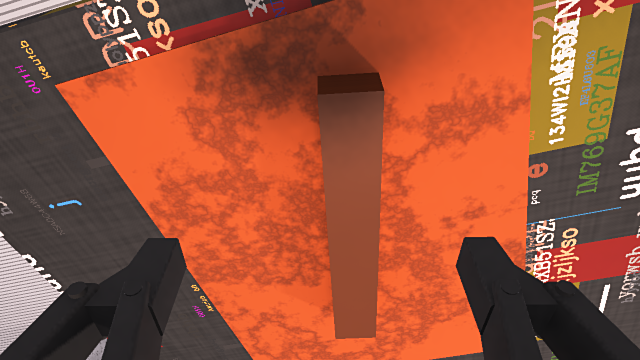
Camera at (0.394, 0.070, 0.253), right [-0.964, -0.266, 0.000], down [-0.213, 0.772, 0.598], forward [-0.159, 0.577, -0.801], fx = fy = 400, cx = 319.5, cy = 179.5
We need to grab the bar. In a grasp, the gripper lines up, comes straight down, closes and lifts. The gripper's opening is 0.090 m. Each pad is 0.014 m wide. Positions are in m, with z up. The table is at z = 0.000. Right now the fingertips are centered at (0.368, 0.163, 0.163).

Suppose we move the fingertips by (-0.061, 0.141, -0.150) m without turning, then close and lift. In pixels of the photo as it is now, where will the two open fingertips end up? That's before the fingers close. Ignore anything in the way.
(292, 245) and (397, 244)

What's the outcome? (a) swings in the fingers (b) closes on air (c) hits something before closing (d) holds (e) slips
d
